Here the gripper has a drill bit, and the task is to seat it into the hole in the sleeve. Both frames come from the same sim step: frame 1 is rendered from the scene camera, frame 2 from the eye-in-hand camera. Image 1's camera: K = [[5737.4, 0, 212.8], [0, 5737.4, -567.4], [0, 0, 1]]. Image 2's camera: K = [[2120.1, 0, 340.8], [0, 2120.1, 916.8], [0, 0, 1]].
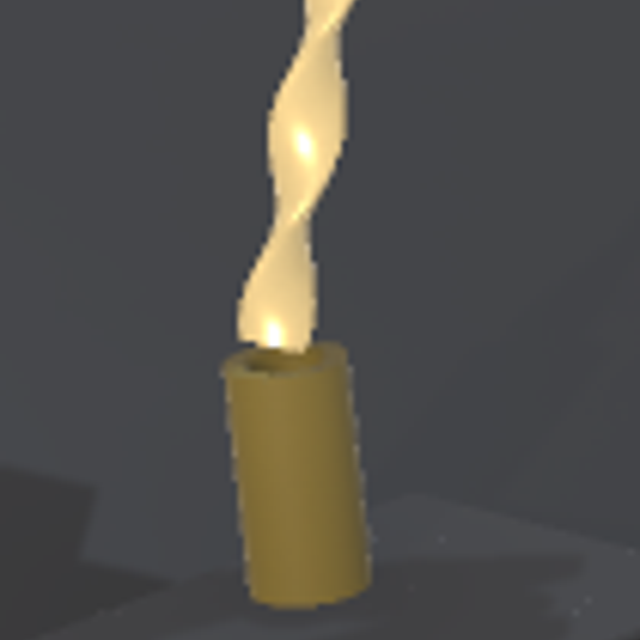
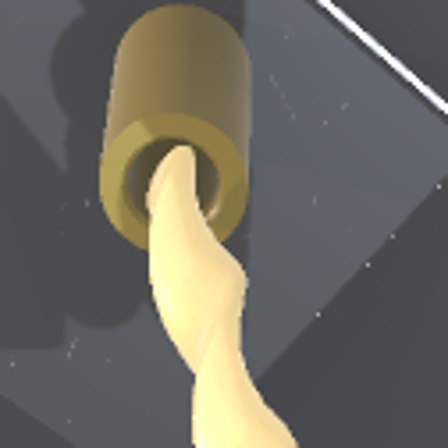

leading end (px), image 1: [272, 344]
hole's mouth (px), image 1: [285, 359]
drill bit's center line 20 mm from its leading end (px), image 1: [299, 172]
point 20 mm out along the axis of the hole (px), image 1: [265, 191]
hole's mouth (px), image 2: [173, 186]
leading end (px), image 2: [171, 182]
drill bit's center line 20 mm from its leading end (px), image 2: [211, 325]
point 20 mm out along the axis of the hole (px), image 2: [165, 285]
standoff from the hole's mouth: 1.9 mm
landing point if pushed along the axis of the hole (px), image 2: [172, 174]
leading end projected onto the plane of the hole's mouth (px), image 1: [274, 360]
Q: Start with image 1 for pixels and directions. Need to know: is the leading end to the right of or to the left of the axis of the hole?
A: left
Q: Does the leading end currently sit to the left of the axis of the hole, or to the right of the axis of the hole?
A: left
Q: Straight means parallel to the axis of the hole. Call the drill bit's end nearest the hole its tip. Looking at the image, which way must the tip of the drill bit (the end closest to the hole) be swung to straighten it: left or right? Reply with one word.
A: right
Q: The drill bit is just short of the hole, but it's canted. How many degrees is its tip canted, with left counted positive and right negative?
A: +16°
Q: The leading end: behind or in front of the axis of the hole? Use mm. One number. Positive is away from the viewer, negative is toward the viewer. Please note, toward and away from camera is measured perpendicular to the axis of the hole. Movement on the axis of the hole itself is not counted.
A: 0.1
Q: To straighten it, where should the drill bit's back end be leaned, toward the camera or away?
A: It should be leaned toward the camera.
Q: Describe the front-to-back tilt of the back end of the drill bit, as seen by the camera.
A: Leaning away from the camera
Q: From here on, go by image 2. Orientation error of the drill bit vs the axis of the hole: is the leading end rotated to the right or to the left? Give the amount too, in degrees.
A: 14° left
